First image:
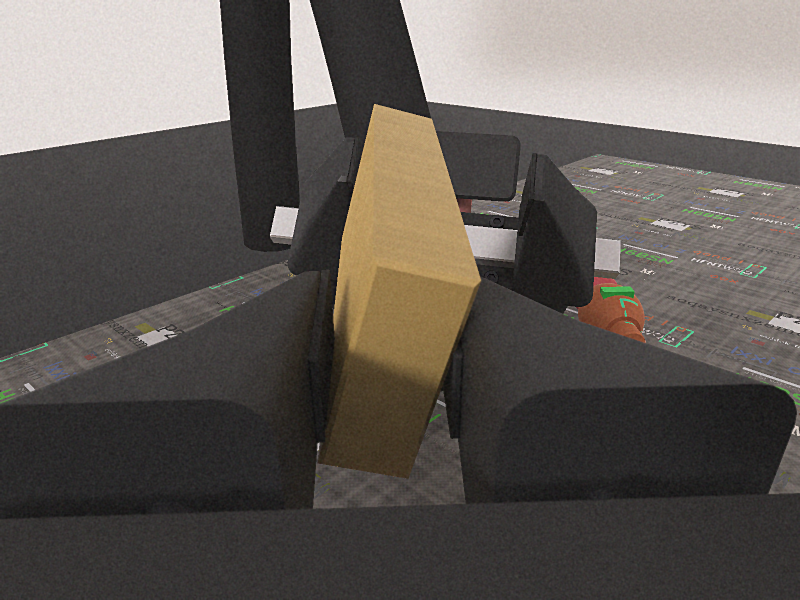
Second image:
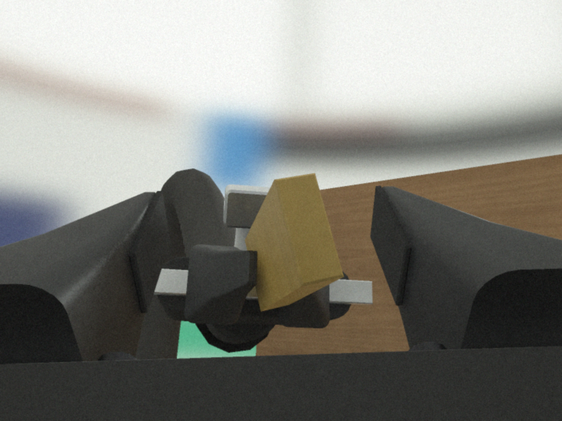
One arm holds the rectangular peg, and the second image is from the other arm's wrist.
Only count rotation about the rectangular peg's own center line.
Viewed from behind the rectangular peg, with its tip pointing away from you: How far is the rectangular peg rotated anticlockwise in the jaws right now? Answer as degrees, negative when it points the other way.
-15

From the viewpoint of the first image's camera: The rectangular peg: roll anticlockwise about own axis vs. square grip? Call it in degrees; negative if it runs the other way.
-15

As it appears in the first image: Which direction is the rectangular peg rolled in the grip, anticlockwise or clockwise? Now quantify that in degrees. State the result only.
Clockwise, 15 degrees

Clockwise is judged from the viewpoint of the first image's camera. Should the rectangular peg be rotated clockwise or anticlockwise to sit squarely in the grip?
Anticlockwise
